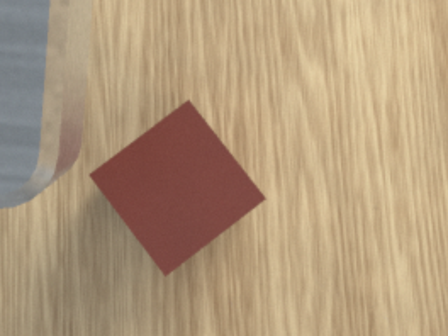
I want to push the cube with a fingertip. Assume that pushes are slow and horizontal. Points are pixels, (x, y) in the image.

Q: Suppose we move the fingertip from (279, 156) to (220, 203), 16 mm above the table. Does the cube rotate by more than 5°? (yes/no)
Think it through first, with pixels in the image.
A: In the image, it goes mostly left.
The center of mass is at (175, 191).
The push's line passes below the center of mass.
Pushing left, below the center of mass, turns it clockwise.
Answer: yes
